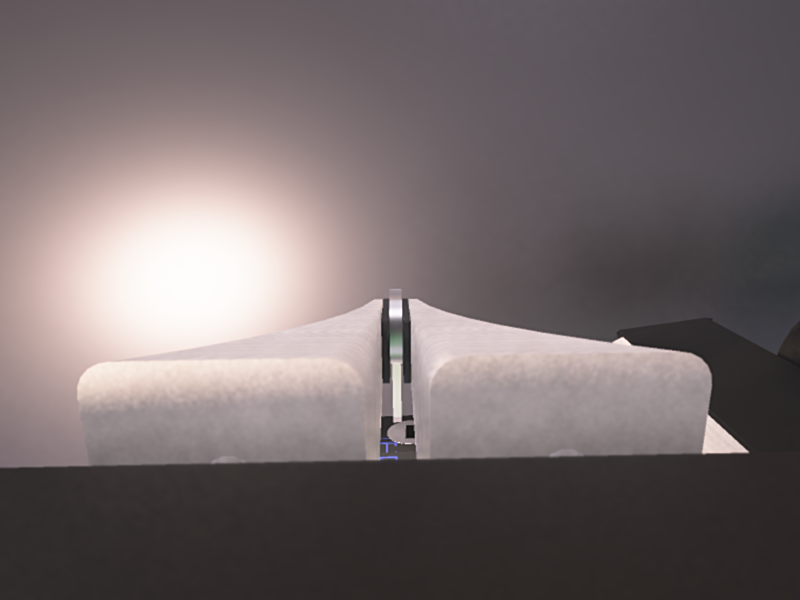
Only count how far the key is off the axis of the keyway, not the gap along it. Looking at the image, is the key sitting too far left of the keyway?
Yes
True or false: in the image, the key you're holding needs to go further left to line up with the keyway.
False
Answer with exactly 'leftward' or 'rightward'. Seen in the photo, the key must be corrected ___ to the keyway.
rightward
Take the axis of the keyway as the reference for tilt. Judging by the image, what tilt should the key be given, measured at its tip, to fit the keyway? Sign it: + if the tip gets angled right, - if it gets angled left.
3°
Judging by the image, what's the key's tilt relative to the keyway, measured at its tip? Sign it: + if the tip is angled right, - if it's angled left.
-3°
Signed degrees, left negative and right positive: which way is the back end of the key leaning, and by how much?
+3°
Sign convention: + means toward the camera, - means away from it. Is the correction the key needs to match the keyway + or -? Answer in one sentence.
The correction is +.
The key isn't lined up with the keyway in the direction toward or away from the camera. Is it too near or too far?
Too far
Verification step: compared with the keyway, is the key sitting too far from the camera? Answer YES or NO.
YES
